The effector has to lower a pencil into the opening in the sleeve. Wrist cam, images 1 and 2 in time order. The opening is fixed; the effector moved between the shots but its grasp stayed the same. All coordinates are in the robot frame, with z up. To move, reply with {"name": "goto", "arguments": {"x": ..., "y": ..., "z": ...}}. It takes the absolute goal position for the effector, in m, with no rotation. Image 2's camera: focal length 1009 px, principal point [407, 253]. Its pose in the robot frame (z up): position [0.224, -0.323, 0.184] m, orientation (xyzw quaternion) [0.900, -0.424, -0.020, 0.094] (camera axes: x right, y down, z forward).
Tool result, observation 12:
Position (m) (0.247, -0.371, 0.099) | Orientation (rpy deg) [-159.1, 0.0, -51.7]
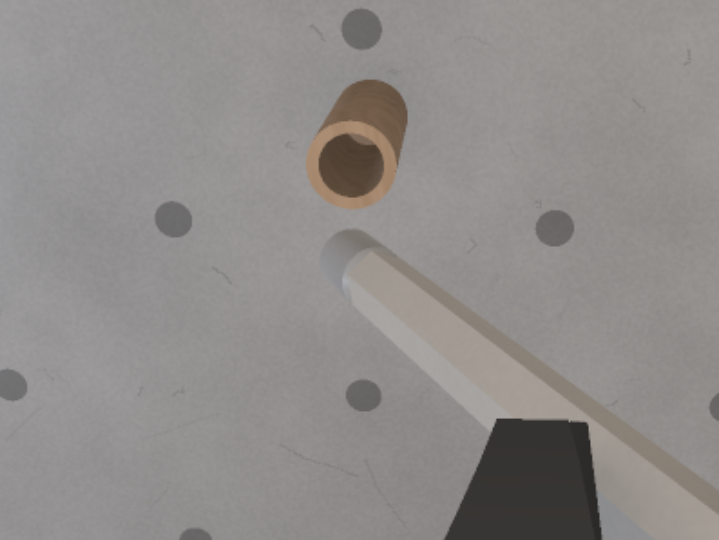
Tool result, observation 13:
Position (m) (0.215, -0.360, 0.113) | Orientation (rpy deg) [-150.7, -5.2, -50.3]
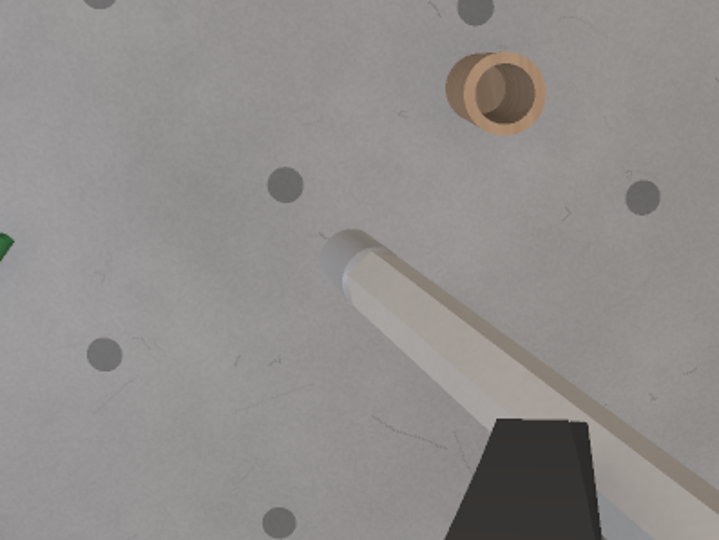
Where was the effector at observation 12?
(0.247, -0.371, 0.099)
